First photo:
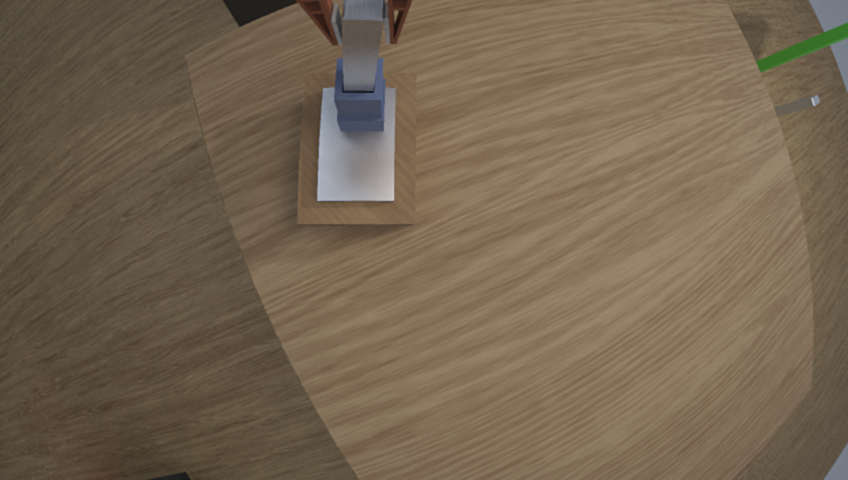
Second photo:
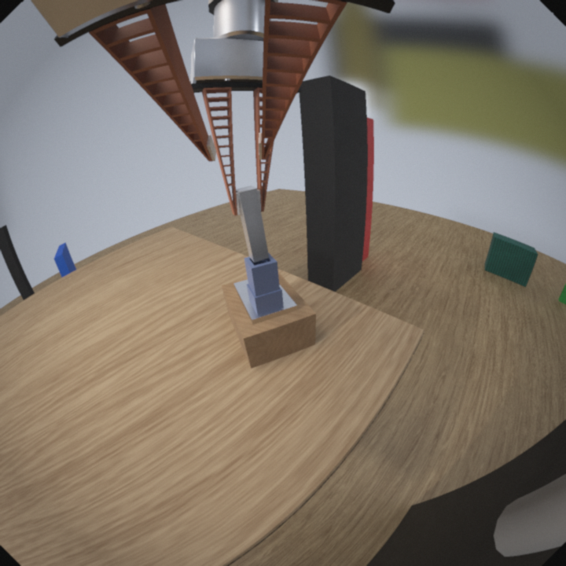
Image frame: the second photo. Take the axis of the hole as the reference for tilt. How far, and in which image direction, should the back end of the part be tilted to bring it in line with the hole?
4° to the right
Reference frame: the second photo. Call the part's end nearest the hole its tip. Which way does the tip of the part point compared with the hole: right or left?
Right
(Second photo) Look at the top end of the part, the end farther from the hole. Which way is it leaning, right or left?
Left
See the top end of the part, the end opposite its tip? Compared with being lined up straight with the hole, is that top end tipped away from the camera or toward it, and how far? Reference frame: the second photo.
Toward the camera, 2 degrees.
